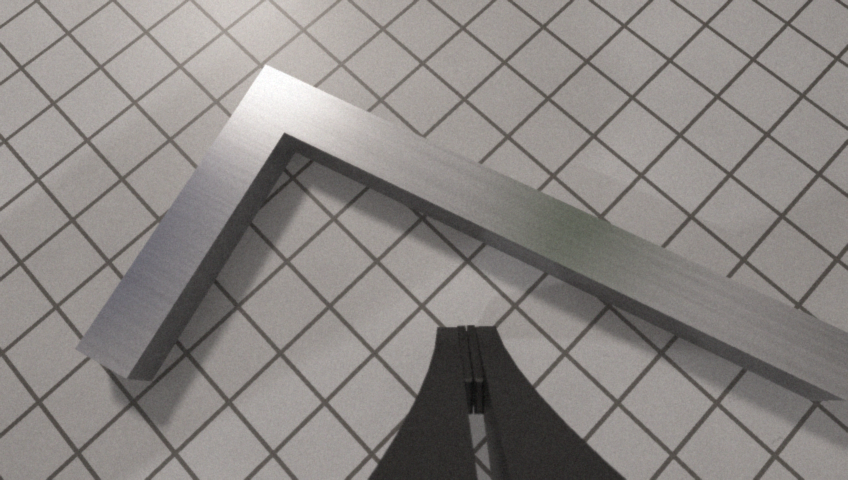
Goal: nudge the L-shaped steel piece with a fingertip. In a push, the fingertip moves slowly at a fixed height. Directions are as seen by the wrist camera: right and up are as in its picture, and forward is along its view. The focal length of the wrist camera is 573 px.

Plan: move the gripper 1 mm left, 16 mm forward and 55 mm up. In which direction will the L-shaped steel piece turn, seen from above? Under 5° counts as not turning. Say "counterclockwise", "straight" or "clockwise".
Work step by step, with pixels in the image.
The push goes from (466, 340) to (457, 117).
In the image, it goes mostly up.
The center of mass is at (423, 229).
The push's line passes right of the center of mass.
Pushing up, right of the center of mass, turns it counterclockwise.
Answer: counterclockwise

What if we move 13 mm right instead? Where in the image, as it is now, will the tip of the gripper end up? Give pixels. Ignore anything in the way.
(521, 340)
